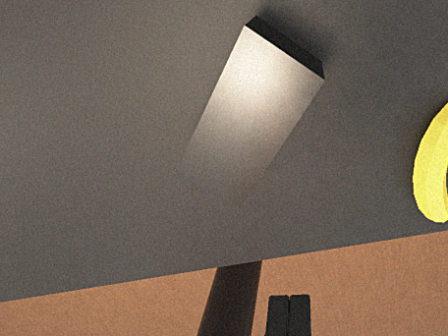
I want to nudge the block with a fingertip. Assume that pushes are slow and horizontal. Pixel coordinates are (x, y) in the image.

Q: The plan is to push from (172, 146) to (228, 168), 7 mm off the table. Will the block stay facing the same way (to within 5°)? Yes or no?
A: No
